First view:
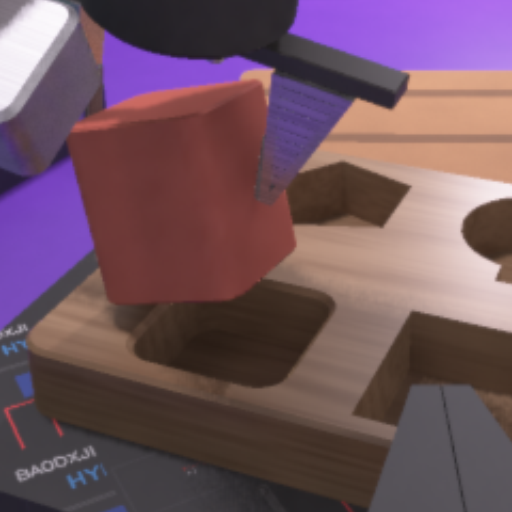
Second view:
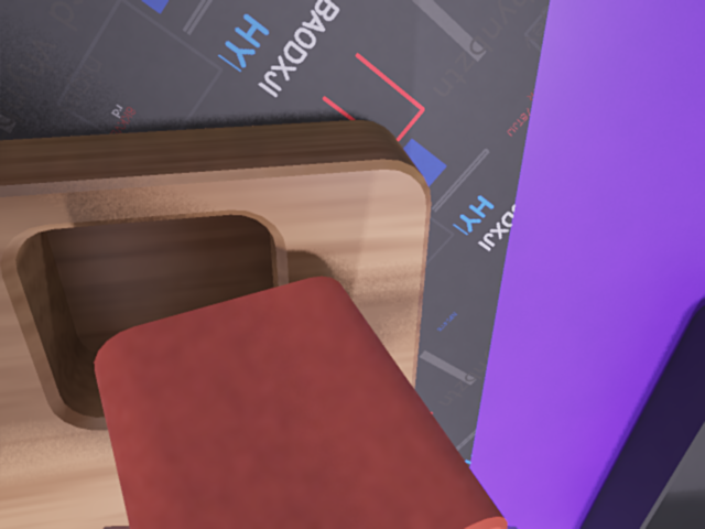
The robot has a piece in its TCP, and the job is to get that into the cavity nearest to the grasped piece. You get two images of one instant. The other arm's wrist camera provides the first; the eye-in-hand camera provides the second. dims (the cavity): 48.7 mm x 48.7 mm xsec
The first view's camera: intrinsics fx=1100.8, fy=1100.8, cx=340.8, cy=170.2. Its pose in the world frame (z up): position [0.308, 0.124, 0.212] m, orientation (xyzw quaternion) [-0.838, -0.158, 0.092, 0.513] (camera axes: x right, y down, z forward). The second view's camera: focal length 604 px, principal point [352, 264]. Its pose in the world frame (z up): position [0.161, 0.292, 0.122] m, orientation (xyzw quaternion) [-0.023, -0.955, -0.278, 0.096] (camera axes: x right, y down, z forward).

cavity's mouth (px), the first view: [233, 323]
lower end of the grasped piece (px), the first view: [205, 273]
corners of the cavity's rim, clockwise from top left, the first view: [199, 267], [337, 298], [274, 389], [121, 350]
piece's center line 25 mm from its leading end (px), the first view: [187, 197]
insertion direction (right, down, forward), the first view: [-0.01, 0.89, 0.46]
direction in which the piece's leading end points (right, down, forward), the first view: [0.19, 0.95, 0.24]
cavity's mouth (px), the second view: [163, 329]
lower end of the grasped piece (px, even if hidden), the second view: [234, 383]
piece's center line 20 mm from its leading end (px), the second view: [268, 462]
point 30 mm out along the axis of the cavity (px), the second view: [152, 441]
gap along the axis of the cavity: 9.7 mm
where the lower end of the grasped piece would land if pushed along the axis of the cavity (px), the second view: [232, 352]
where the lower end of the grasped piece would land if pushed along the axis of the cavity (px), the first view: [206, 299]
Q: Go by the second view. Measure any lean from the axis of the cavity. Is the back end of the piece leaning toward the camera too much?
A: No
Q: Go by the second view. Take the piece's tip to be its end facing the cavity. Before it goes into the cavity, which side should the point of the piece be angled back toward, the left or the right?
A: It should be angled back toward the right.
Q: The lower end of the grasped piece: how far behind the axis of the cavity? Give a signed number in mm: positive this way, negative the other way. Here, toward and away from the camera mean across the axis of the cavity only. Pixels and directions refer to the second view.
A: 6.3
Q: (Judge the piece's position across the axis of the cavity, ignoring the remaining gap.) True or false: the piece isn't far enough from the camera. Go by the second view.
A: False
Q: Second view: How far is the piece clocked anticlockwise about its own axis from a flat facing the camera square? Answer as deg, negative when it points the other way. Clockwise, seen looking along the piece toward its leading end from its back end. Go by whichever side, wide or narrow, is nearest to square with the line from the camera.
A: -11
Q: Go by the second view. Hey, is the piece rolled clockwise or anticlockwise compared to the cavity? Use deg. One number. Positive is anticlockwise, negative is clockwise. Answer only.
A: 0
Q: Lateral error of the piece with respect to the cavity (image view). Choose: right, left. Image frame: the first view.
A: Left
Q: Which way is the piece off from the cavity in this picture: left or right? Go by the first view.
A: left
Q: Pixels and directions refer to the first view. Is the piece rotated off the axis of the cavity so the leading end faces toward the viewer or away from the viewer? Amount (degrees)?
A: toward, 14°
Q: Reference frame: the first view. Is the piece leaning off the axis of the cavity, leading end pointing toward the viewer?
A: yes
